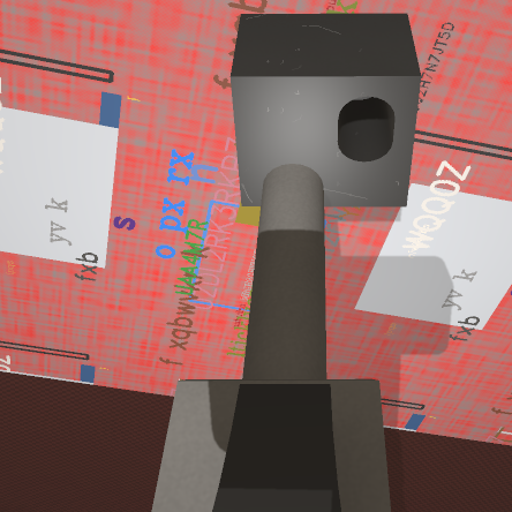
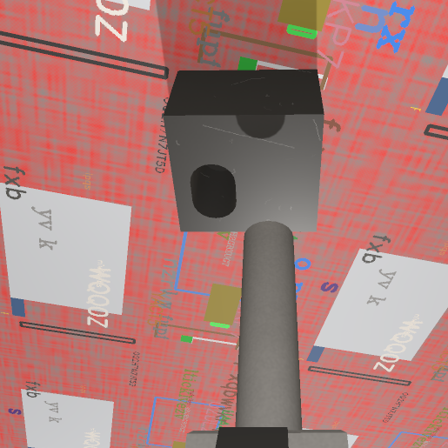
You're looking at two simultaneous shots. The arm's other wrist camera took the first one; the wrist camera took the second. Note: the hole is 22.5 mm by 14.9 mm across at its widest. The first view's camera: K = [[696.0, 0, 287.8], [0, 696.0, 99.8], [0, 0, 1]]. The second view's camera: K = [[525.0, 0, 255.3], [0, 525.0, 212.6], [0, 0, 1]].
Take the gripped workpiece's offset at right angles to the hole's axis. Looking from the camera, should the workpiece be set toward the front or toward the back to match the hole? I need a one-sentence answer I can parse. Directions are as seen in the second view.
It should be set toward the back.
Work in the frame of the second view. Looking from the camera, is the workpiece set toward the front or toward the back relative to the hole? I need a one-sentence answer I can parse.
It is set toward the front.
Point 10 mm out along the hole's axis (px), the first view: (368, 155)
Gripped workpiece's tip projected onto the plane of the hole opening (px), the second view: (269, 192)
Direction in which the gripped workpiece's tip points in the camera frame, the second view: [0.02, -0.70, 0.71]
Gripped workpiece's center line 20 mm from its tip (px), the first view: (291, 259)
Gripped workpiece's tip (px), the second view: (269, 245)
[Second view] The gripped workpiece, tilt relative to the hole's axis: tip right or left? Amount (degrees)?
1° left
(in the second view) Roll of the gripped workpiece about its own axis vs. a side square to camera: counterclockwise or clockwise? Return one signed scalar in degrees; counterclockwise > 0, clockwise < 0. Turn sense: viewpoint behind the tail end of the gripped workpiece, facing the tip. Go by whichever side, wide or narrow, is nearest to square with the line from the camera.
2
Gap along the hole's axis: 26.1 mm
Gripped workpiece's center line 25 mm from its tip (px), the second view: (269, 317)
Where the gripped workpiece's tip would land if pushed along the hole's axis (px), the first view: (296, 130)
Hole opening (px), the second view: (213, 192)
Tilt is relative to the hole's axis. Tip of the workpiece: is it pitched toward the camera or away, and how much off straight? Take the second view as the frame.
Toward, 5°
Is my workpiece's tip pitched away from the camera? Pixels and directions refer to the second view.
No.
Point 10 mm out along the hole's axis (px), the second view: (210, 211)
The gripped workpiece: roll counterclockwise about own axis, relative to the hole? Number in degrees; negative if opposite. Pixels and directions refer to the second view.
2
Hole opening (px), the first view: (365, 130)
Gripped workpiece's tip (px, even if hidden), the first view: (293, 199)
